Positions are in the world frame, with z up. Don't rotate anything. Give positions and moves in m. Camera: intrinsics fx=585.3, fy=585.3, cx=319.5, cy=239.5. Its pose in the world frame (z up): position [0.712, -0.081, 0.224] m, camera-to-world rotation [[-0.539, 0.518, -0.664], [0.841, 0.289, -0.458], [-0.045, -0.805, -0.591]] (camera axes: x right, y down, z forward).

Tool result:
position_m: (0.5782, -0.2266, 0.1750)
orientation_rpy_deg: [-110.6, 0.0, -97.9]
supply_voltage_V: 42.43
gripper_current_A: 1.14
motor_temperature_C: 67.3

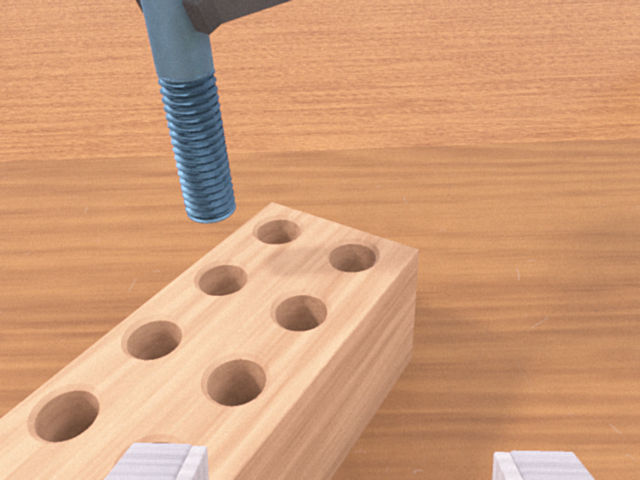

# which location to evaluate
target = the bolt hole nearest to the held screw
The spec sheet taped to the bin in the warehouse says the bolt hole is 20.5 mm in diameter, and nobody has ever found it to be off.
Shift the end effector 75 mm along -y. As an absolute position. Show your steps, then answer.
Now at (0.5782, -0.2266, 0.1750)
Move by (0.0000, -0.0750, 0.0000)
x: 0.5782 + 0.0000 = 0.5782
y: -0.2266 - 0.0750 = -0.3016
z: 0.1750 + 0.0000 = 0.1750
=> (0.5782, -0.3016, 0.1750)
